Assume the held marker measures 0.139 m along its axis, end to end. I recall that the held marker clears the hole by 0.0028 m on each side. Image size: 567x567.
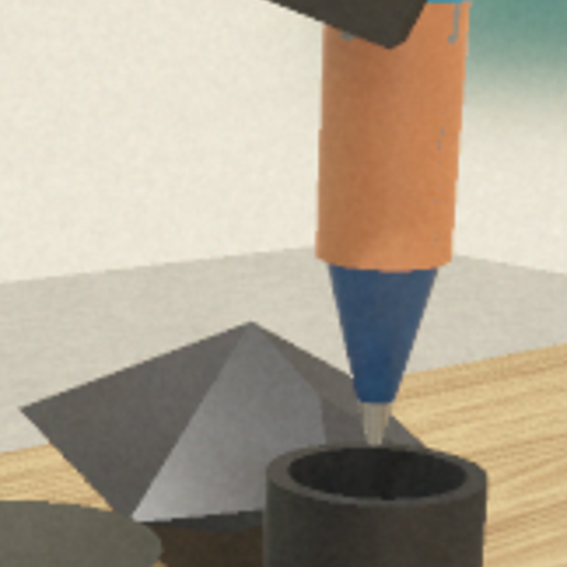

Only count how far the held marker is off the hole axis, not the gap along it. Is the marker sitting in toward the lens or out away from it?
out

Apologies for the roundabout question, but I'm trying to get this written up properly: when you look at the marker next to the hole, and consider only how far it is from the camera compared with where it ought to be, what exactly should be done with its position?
Move it closer to the camera
